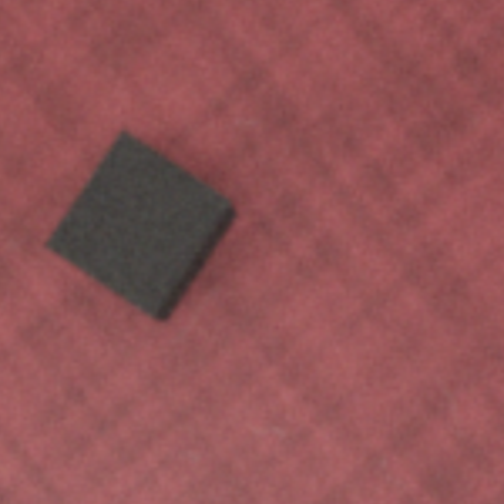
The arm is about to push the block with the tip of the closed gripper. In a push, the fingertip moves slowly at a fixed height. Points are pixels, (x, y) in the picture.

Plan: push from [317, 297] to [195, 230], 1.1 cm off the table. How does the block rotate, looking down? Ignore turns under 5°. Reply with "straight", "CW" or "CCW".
CCW
